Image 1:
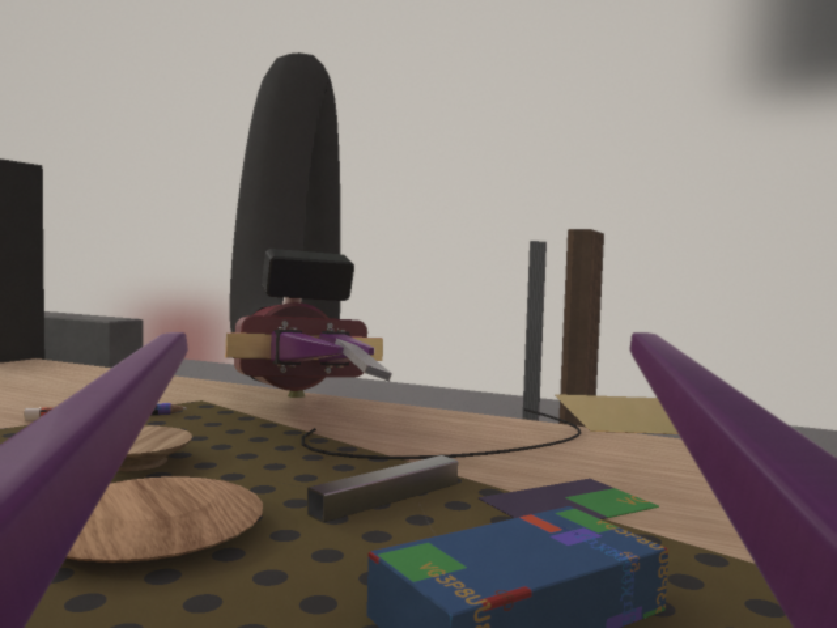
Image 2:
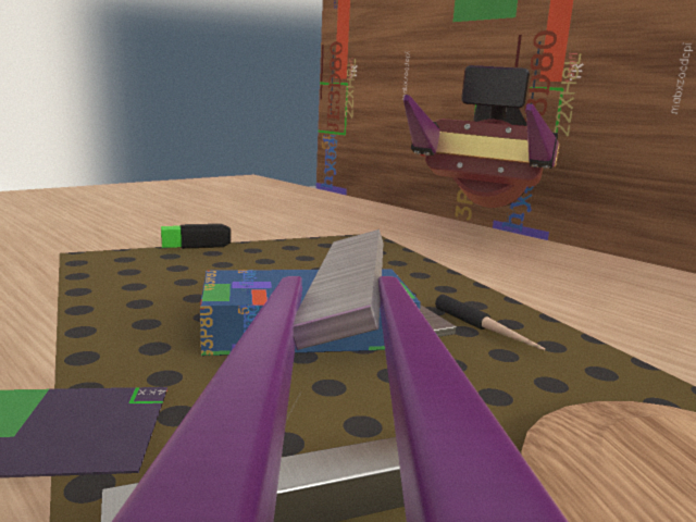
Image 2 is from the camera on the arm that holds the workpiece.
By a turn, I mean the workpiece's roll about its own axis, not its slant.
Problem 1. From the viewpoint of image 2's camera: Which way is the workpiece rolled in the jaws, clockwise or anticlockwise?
anticlockwise
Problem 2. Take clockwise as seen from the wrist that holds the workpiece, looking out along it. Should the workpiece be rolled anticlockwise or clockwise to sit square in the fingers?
clockwise
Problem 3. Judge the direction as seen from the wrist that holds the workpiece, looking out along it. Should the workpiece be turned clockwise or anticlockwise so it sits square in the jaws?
clockwise
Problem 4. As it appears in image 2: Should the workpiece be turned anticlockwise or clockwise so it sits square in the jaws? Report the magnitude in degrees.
17° clockwise
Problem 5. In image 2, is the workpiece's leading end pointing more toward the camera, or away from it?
away
